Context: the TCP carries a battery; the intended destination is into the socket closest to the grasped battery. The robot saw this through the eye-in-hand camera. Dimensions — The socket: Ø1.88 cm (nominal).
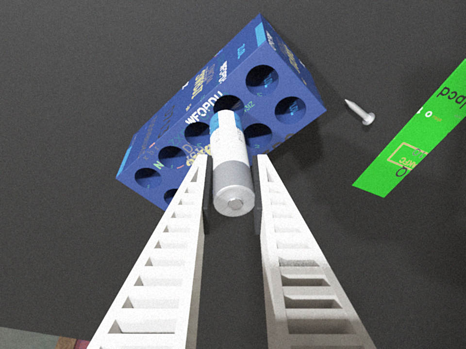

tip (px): (225, 124)

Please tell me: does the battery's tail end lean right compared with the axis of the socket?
yes

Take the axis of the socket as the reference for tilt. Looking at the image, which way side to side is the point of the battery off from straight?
Left
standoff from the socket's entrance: 11 mm
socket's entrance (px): (228, 109)
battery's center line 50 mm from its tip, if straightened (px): (223, 180)

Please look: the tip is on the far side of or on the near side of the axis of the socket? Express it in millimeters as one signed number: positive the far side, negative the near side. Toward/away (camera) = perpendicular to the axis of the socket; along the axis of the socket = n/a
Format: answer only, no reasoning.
+4

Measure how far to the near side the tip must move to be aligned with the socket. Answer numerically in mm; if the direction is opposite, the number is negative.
+4
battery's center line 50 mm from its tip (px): (232, 179)
